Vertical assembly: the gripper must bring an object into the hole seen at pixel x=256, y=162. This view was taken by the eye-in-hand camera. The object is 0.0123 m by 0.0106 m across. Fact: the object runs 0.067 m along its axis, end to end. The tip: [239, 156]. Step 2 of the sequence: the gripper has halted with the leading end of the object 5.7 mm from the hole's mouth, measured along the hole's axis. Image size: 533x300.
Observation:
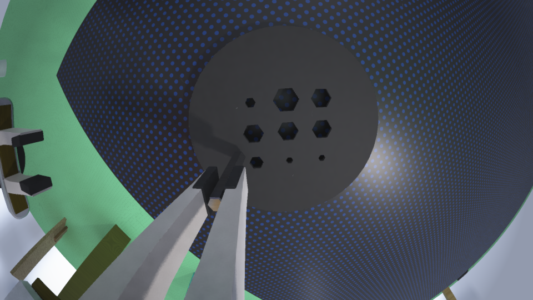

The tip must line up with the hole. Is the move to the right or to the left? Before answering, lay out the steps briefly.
Tip at [239, 156], hole at [256, 162]
Gap along the axis ≈ 5.7 mm
Pushed straight in, it lands at [240, 154]
Its miss has a component of 18.1 px to the left
Scale that way ≈ 1.1 px/mm
Offset = 18.1 / 1.1 = 16.5 mm
Answer: right

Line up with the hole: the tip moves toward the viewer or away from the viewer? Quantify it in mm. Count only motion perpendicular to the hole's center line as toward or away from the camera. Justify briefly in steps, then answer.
Tip at [239, 156], hole at [256, 162]
Gap along the axis ≈ 5.7 mm
Pushed straight in, it lands at [240, 154]
Its miss has a component of 3.2 px toward the viewer
Scale that way ≈ 1.01 px/mm
Offset = 3.2 / 1.01 = 3.2 mm
Answer: away, 3.2 mm

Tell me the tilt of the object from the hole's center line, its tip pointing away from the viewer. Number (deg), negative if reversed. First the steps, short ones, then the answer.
Tip at [239, 156]
50 mm back along its center line: [223, 188]
If it were straight, that would be at [227, 184]
The difference has a component of 4.9 px away from the viewer
At about 1.29 px/mm, that's 4.9 / 1.29 = 3.8 mm
Its tail end leans asin(3.8 / 50) = 4° that way, so its tip points toward the viewer
Answer: -4

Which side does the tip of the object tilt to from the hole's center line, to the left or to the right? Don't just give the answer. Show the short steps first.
Tip at [239, 156]
50 mm back along its center line: [223, 188]
If it were straight, that would be at [227, 184]
The difference has a component of 2.5 px to the left
At about 1.53 px/mm, that's 2.5 / 1.53 = 1.6 mm
Its tail end leans asin(1.6 / 50) = 2° that way, so its tip points to the right
Answer: right
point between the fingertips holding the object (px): [227, 179]
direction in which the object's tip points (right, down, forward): [0.08, -0.39, 0.92]
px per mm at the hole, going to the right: 1.1
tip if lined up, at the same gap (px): [256, 165]
